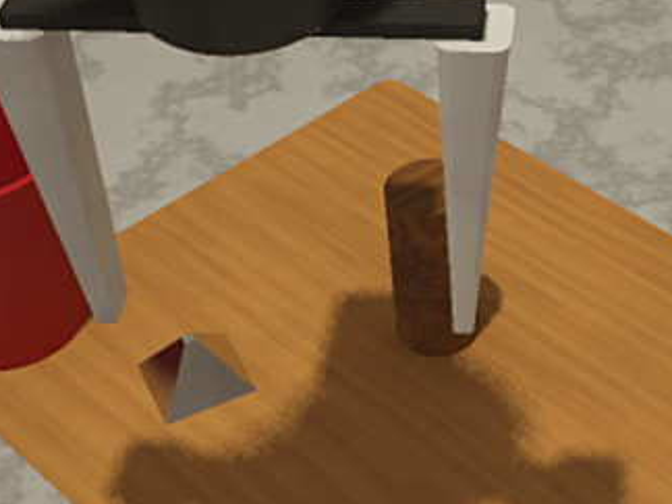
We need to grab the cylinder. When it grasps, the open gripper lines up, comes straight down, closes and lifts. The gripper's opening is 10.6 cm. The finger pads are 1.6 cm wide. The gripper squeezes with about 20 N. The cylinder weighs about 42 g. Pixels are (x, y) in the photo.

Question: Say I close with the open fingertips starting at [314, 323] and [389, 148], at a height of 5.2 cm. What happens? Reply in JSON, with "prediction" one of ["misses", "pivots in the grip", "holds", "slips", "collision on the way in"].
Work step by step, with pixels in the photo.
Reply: Way in: clear.
Between the pads: nothing. They close 0.5 cm to the side of it.
Answer: {"prediction": "misses"}
